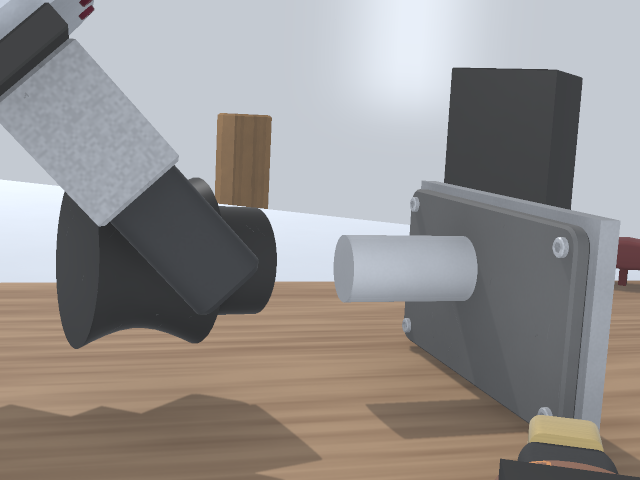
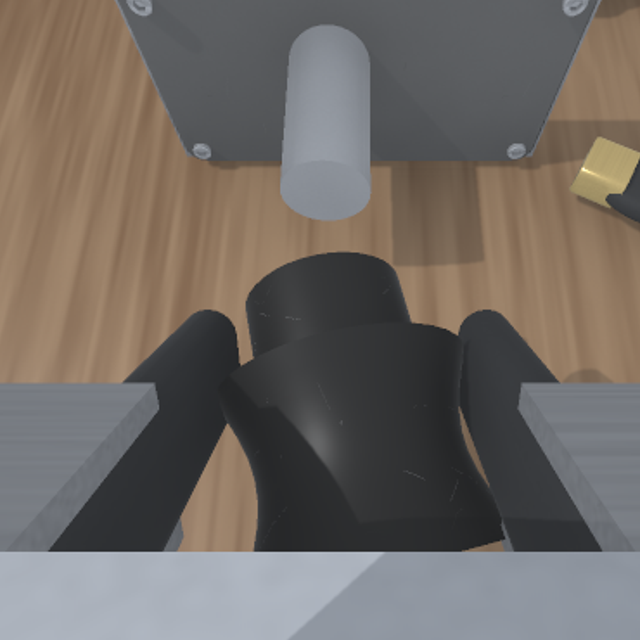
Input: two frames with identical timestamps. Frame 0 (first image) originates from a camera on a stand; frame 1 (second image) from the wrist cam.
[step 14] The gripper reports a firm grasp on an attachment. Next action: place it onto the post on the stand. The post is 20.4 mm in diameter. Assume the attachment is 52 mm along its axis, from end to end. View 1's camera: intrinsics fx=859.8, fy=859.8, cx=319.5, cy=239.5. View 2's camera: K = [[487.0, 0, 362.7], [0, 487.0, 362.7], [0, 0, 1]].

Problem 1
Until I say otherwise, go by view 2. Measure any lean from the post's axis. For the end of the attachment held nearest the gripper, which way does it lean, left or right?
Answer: right
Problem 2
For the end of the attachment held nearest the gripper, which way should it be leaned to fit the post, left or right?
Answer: left
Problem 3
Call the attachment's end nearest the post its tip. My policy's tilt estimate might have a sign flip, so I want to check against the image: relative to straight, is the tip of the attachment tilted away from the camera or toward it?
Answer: The tip is tilted away from the camera.
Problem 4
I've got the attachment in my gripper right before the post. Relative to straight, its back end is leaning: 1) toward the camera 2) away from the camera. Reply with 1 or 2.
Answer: 1
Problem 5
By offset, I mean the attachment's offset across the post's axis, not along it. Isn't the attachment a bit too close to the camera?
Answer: Yes
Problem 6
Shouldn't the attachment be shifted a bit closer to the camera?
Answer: No
